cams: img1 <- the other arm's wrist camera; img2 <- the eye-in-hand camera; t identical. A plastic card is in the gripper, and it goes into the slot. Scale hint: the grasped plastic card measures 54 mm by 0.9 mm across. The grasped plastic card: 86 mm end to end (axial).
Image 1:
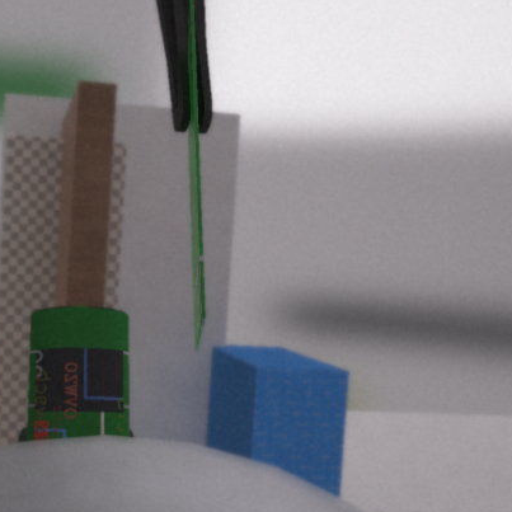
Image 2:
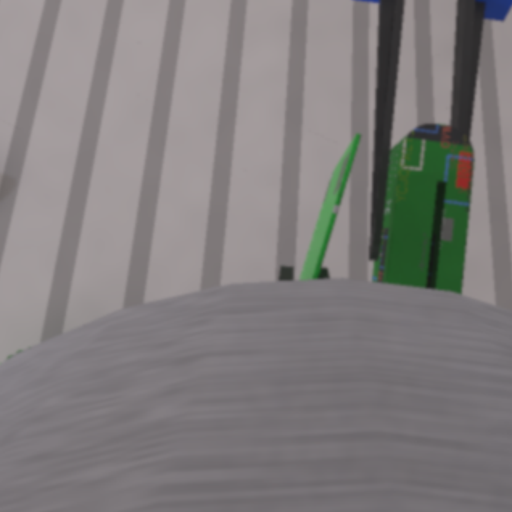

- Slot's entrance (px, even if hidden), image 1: (70, 339)
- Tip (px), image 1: (199, 337)
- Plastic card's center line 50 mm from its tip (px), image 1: (193, 161)
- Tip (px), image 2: (303, 272)
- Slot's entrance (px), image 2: (431, 286)
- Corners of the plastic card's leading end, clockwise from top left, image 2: (330, 177), (333, 178), (274, 371), (271, 370)
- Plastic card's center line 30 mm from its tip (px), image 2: (305, 277)
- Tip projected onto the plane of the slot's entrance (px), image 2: (303, 271)
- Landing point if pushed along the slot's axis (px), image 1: (199, 342)

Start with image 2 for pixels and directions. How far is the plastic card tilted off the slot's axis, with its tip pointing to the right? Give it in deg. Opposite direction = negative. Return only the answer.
0

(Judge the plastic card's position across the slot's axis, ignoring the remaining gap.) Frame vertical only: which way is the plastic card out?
Toward the top

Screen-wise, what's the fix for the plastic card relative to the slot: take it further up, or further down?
Take it further down on the screen.

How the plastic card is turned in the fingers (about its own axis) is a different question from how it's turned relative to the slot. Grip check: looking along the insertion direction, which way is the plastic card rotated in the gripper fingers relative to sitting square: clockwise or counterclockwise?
Clockwise

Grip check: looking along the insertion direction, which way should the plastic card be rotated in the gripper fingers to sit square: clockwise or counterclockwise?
Counterclockwise

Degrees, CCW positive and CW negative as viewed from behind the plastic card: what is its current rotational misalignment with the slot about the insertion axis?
-9°

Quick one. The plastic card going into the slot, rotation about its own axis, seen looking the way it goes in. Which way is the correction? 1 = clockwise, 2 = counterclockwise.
2

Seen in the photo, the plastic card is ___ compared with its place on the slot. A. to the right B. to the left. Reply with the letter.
B
